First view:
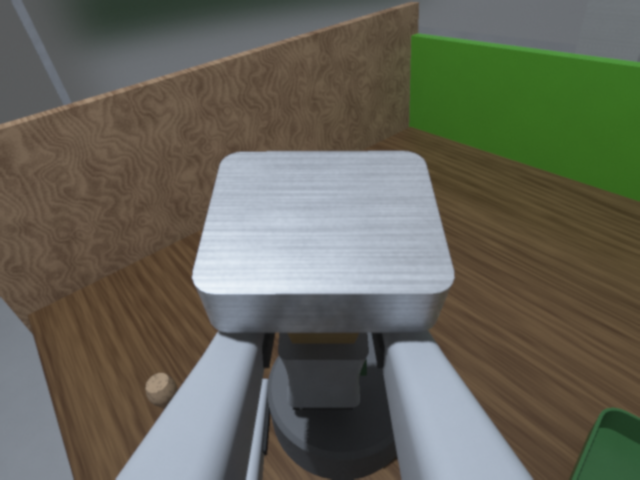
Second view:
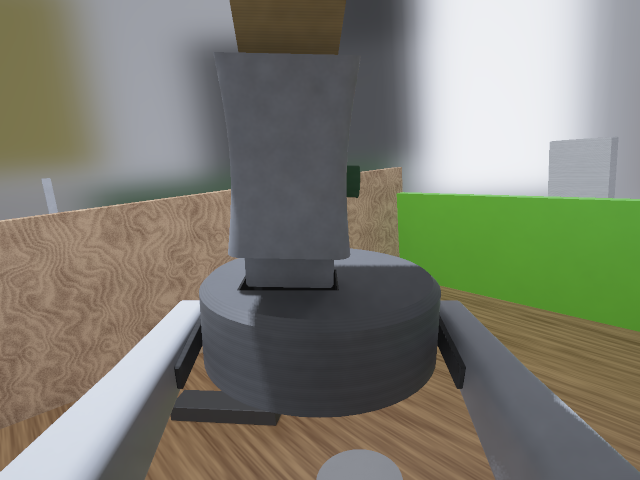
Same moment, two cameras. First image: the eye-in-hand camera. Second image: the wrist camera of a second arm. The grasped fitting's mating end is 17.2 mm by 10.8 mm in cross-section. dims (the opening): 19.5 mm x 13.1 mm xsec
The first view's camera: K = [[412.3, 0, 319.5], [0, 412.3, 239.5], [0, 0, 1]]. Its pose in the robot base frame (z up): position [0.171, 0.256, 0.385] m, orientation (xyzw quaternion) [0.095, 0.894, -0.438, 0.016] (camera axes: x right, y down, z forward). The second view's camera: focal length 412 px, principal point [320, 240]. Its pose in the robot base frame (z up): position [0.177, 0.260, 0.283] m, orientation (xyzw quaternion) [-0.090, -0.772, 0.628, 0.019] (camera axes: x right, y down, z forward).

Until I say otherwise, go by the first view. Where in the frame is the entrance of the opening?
[322, 390]
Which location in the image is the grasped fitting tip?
[323, 390]
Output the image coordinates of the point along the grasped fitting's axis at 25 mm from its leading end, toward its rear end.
[323, 358]
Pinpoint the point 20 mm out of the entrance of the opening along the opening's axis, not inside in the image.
[321, 356]
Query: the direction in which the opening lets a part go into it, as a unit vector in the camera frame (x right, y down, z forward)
[0.03, 0.77, 0.63]
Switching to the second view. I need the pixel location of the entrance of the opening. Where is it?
[290, 279]
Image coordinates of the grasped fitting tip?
[291, 275]
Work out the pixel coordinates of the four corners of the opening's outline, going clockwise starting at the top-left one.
[249, 270], [335, 270], [337, 290], [238, 290]
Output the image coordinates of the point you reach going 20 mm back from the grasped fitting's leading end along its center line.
[290, 182]
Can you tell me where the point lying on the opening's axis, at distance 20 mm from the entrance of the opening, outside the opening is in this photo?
[288, 184]
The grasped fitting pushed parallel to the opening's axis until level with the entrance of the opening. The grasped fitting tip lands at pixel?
[291, 280]
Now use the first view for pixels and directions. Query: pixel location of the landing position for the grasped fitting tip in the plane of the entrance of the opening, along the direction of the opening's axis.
[323, 392]
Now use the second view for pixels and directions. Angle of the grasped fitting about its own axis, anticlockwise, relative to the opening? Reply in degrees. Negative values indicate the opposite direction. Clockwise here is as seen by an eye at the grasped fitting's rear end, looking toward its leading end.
0.0
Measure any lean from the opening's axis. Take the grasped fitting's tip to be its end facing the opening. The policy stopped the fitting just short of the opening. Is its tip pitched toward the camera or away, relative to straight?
Its tip is pitched away from the camera.
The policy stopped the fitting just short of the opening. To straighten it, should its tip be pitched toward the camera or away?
Its tip should be pitched toward the camera.
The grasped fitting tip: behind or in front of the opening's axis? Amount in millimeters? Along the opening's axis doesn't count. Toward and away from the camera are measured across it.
0.7 mm in front
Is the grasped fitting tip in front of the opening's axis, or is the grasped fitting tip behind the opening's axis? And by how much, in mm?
0.7 mm in front
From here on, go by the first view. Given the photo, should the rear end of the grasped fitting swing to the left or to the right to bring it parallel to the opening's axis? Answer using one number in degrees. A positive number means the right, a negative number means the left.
-0.8
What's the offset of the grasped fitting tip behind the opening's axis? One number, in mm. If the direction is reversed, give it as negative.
-0.7
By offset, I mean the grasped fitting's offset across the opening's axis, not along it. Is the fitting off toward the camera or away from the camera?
toward the camera
